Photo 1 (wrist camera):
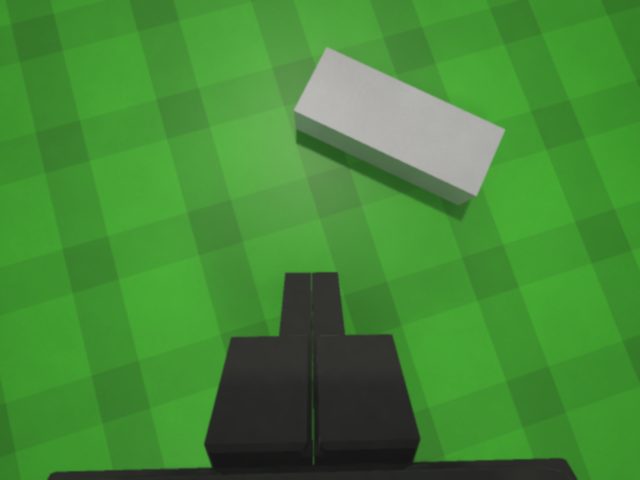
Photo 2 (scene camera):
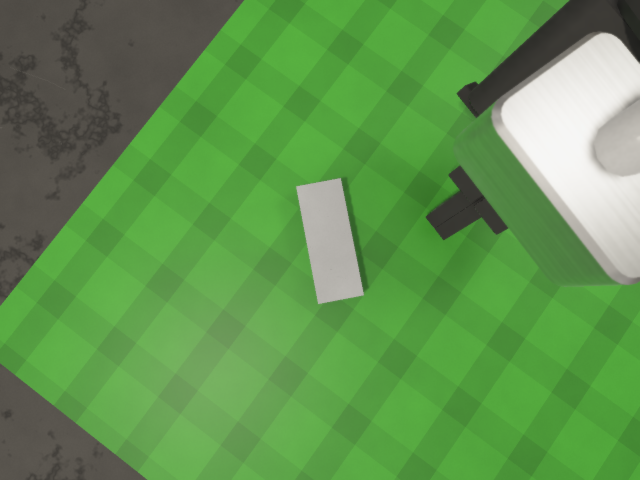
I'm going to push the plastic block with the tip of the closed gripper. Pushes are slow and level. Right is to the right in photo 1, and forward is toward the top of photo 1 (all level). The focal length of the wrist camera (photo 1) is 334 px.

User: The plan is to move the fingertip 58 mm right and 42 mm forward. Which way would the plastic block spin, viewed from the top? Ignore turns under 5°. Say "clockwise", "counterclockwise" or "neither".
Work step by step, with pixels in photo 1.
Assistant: The push goes from (311, 294) to (477, 172).
In photo 1, it goes mostly right.
The center of mass is at (395, 129).
The push's line passes below the center of mass.
Pushing right, below the center of mass, turns it counterclockwise.
Answer: counterclockwise

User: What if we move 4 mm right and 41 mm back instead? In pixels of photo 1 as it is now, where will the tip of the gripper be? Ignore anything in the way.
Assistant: (325, 423)

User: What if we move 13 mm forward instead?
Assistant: (311, 255)

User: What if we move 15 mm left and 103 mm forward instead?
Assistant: (270, 10)
